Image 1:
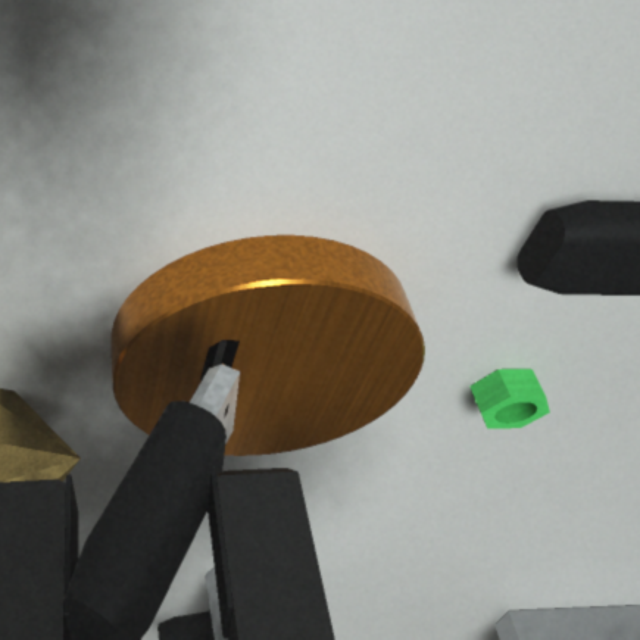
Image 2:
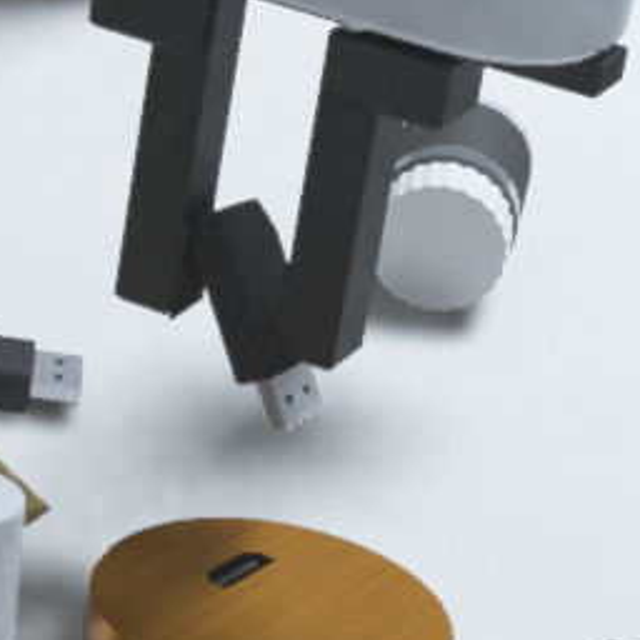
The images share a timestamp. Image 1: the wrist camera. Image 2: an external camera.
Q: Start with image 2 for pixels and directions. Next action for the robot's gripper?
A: Tilt the held HDMI connector's tail end 27 degrees right and 17 degrees towards the camera, pivoting on its tip. Twist it 7 degrees clockwise, as seen from its tail end. Move the held HDMI connector 4.8 mm left and 19.4 mm towards the camera. Then slide it straight in.
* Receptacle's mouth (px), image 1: [218, 364]
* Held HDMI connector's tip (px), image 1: [222, 394]
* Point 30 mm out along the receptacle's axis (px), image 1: [244, 532]
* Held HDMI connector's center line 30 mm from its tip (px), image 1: [120, 581]
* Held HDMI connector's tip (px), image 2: [293, 421]
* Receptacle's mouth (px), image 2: [238, 568]
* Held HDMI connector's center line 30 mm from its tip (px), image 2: [238, 248]
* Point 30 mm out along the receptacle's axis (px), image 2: [266, 404]
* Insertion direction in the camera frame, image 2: [-0.08, 0.90, 0.43]
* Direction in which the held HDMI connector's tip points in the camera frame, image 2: [0.31, 0.95, 0.05]
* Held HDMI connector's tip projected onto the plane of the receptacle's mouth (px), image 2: [276, 519]
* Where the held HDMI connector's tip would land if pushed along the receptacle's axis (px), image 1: [207, 295]

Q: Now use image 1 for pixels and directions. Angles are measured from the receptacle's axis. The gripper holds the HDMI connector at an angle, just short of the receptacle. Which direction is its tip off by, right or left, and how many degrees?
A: Right, 30 degrees

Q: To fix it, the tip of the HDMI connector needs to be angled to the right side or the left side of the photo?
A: It needs to be angled to the left side.

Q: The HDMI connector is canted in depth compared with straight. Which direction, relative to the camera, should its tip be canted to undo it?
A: Toward the camera

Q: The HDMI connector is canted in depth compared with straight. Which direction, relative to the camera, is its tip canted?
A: Away from the camera
